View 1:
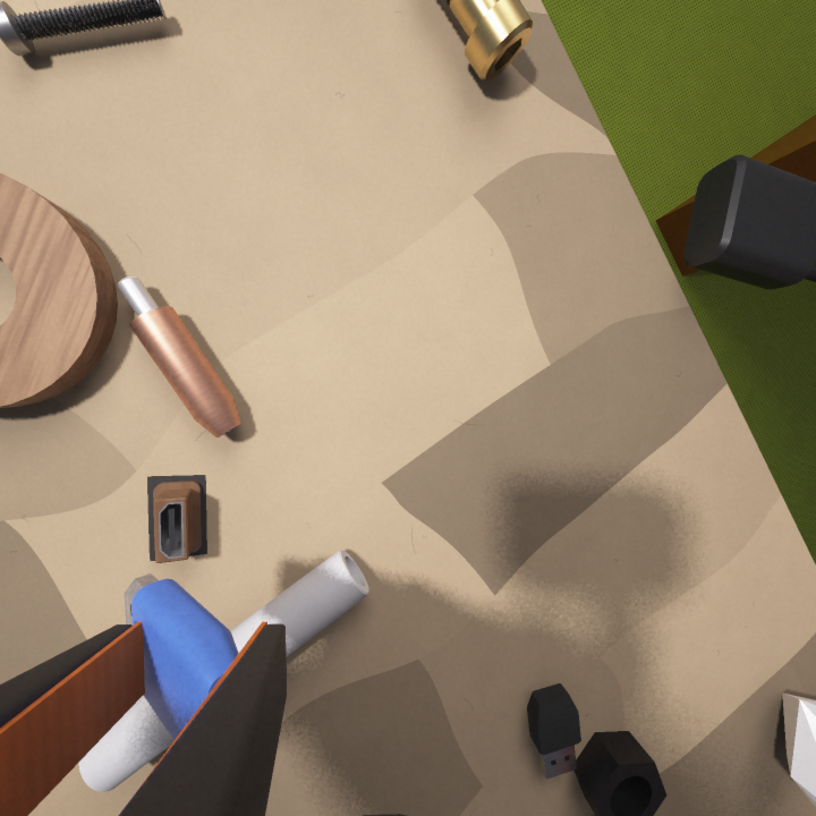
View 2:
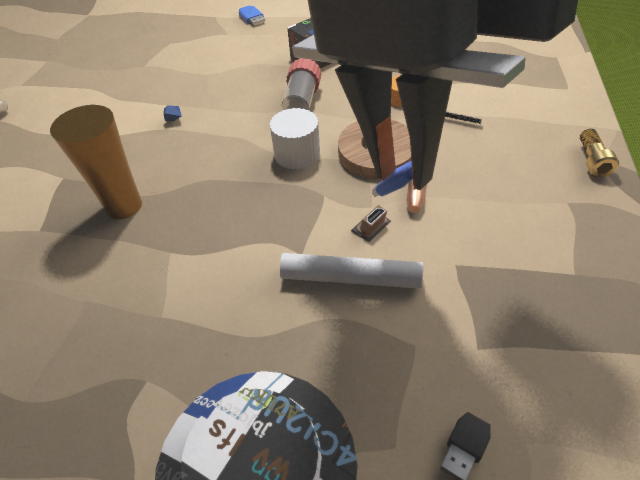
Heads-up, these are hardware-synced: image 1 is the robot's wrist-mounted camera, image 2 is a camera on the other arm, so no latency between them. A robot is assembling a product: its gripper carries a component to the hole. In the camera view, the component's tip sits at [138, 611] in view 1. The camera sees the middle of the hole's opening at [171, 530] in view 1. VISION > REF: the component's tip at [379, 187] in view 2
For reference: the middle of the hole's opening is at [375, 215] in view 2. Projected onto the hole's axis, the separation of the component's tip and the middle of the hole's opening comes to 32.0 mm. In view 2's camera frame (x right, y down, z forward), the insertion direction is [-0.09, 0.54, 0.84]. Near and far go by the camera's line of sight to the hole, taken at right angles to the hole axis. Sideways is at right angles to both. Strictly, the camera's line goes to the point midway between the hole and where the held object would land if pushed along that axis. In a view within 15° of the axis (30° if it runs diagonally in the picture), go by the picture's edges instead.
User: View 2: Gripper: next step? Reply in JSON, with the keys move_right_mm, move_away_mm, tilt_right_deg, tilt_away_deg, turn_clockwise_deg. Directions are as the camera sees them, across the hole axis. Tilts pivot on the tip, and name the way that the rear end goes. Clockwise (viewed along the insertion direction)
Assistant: {"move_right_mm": 2.3, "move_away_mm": 4.0, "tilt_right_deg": -25, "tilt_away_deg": 16, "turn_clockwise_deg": 1}

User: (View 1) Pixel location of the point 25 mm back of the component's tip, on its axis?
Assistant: [195, 677]

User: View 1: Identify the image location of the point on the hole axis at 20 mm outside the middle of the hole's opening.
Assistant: [154, 562]

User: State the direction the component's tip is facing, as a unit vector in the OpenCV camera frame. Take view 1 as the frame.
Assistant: [-0.78, -0.10, 0.62]

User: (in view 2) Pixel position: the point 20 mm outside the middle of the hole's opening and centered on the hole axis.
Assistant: [381, 196]

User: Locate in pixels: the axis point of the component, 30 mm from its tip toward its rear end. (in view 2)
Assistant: [408, 173]

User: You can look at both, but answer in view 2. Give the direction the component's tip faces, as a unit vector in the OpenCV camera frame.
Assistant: [-0.40, 0.15, 0.90]

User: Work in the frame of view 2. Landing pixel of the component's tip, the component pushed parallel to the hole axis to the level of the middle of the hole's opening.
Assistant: [370, 218]

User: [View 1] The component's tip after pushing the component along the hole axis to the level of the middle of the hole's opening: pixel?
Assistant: [170, 548]
